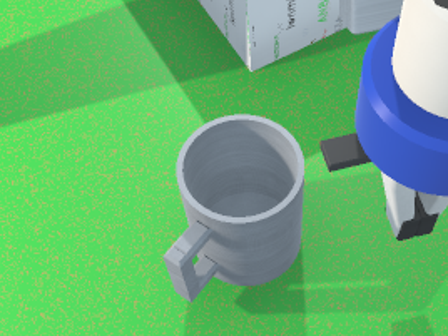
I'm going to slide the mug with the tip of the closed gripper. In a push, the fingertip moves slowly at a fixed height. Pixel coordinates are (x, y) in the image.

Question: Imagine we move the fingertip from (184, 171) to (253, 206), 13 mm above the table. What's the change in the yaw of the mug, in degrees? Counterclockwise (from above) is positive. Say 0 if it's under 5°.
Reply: -46
